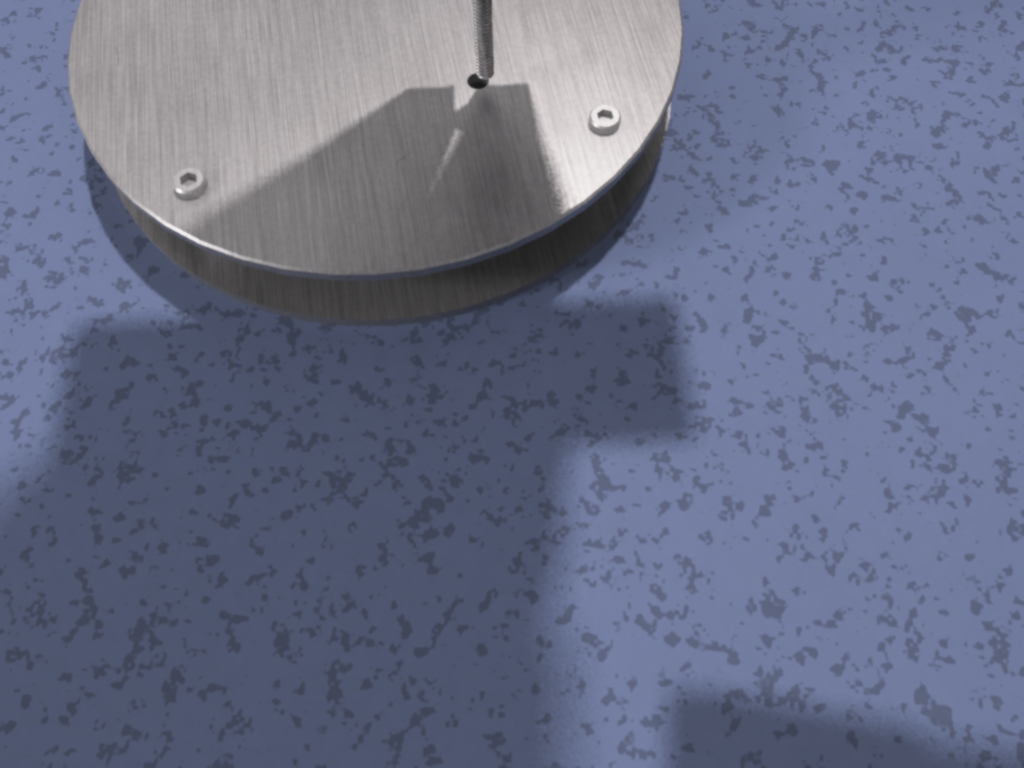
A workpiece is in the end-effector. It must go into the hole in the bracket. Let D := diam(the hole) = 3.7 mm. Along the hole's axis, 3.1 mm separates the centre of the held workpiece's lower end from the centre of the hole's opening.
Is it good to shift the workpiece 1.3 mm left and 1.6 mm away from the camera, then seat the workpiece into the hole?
No. Swing the workpiece's tail end 4° towards the camera, pivoting on its tip. Then make that move, and push it straight in.
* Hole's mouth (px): (477, 80)
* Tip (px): (485, 73)
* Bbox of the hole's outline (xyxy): [467, 72, 488, 89]
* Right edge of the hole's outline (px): (488, 80)
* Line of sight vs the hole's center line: 45°
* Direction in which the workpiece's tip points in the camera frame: [0.01, 0.50, 0.86]
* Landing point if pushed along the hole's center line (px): (486, 87)
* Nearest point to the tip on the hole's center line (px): (477, 66)
